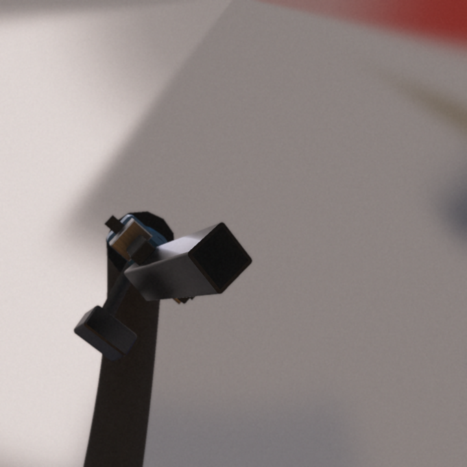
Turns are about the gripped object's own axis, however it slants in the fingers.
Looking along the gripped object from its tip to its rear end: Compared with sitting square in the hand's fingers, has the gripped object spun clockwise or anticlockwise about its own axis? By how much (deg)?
10 degrees clockwise
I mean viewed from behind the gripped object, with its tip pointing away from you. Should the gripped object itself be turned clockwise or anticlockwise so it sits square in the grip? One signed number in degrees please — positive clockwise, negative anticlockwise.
10
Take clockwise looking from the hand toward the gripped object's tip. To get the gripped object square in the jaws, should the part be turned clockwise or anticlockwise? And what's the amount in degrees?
10 degrees clockwise
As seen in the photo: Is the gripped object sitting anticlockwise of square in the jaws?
No
